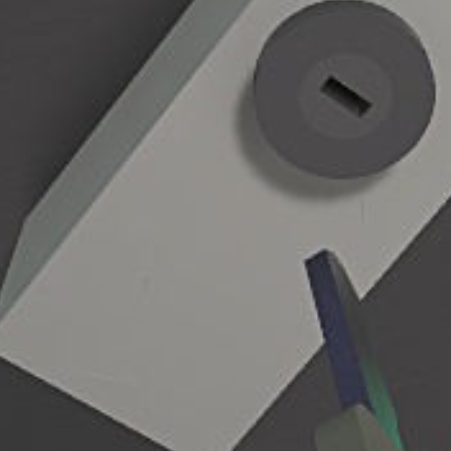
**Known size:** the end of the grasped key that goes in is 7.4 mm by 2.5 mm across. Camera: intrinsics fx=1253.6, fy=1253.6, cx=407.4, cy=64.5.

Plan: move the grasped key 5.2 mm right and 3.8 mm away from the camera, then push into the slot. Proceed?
No. Swing the grasped key's tail end 5° left, pivoting on its leading end. Twist it 23° counterclockwise, as seen from its tail end. Then make that move, and slide it straight in.

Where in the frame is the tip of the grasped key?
(328, 266)

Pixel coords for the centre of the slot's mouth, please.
(345, 97)

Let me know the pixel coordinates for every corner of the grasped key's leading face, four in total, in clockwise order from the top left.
(312, 265), (333, 252), (344, 268), (323, 280)

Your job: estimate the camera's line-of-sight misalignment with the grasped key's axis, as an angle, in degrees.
30°

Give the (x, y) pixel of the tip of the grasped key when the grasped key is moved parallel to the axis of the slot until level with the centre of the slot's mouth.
(305, 78)

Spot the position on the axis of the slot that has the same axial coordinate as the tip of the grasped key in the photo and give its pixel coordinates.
(383, 290)
